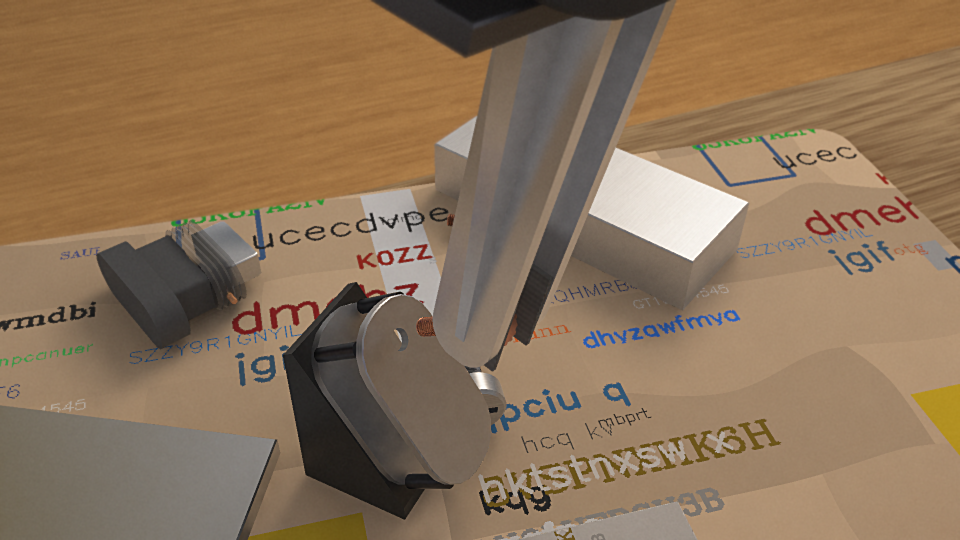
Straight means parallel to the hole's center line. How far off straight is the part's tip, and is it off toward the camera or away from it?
11°, away from the camera
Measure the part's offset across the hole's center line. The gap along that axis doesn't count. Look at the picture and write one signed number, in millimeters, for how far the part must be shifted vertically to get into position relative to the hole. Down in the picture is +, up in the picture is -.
+2.7 mm
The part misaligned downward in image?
No
